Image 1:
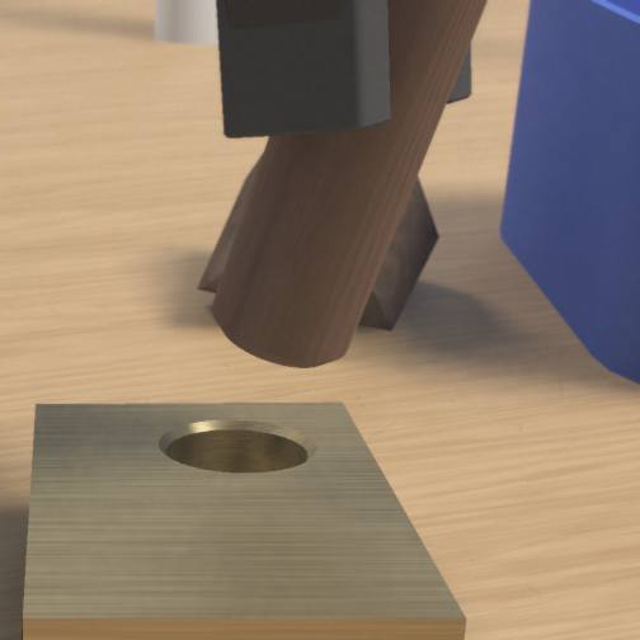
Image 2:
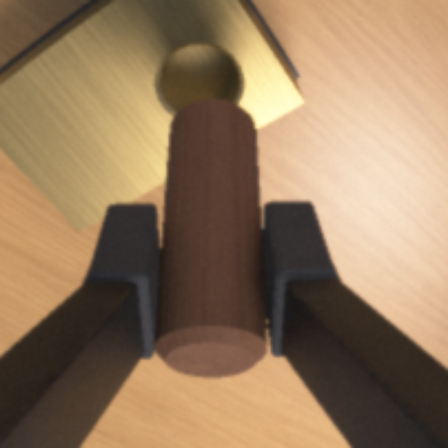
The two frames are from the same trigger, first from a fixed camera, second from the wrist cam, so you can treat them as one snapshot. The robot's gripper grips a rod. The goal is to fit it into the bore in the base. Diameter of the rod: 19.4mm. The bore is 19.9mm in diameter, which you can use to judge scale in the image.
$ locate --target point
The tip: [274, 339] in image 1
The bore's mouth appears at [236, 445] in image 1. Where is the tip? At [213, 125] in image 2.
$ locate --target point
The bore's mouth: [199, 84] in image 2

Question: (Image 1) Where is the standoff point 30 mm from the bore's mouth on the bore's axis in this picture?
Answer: [246, 234]
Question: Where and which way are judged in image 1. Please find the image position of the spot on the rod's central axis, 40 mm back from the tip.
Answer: [379, 55]
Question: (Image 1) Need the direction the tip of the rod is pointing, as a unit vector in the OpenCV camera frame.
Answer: [-0.22, 0.82, 0.53]
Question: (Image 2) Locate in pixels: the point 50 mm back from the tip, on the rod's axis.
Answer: [211, 328]
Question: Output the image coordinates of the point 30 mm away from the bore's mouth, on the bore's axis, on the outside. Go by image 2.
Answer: [197, 142]
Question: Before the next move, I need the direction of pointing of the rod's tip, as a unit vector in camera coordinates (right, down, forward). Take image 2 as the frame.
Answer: [0.00, -0.80, 0.60]
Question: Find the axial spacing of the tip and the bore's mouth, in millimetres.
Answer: 15.2 mm
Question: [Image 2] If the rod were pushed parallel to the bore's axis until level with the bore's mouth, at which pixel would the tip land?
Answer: [212, 97]
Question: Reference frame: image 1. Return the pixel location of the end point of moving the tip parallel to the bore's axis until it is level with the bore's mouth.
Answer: [269, 443]
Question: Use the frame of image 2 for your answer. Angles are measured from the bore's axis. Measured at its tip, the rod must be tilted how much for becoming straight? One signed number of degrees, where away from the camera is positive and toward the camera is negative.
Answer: +18°
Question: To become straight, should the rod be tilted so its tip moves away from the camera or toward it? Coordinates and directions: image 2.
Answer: It should be tilted so its tip moves away from the camera.
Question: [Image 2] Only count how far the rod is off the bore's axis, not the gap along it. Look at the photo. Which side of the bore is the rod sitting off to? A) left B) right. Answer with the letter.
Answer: B
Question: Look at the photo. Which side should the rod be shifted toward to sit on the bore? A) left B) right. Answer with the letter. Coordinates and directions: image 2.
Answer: A
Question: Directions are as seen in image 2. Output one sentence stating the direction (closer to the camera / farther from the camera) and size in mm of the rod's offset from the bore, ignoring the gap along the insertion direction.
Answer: The rod is 3.5 mm farther from the camera.
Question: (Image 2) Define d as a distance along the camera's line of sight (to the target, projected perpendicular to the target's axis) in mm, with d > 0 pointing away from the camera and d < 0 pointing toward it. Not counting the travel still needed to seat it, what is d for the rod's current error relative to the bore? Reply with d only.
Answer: 3.5
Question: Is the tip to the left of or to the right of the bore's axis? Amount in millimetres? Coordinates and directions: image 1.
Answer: Right, 4.5 mm
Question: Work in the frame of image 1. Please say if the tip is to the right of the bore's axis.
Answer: Yes
